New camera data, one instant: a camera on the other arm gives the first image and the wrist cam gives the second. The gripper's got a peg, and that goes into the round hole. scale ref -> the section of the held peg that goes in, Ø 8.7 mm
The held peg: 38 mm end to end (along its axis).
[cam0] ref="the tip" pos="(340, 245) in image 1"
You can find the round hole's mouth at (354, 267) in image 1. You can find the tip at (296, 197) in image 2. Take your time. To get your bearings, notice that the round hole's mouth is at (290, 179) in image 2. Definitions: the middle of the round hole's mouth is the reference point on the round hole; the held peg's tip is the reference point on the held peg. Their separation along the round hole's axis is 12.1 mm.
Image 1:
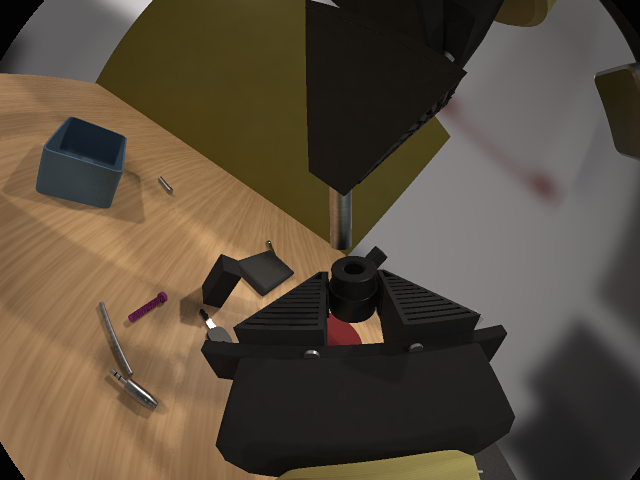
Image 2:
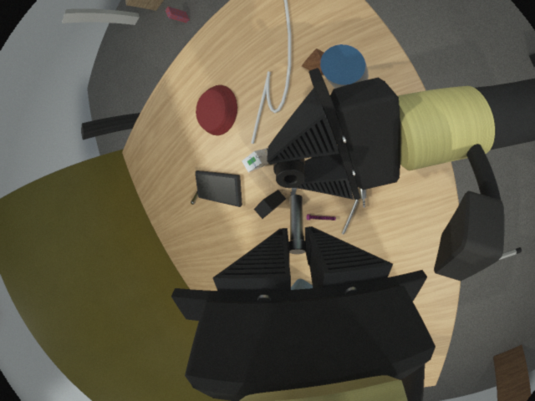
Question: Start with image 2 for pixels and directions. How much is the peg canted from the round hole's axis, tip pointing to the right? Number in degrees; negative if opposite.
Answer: 3
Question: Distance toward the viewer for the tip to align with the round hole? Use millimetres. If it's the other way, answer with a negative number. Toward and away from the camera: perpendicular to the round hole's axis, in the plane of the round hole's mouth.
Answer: 5.1
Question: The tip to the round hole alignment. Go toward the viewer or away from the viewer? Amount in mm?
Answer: 5.1 mm toward
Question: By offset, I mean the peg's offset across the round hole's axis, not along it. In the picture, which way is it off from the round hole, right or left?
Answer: right
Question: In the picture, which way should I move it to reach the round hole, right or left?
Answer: left
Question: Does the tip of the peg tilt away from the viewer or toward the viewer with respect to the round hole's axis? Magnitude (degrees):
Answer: 1 degree toward
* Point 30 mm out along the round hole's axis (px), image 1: (355, 203)
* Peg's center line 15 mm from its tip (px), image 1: (340, 210)
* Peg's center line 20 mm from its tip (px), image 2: (296, 224)
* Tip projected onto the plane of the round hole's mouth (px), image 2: (294, 184)
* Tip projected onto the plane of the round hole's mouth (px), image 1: (341, 269)
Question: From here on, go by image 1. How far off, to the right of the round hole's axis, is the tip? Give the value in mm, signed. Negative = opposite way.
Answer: -5.7
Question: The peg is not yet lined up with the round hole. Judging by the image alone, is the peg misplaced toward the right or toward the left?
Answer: Toward the left
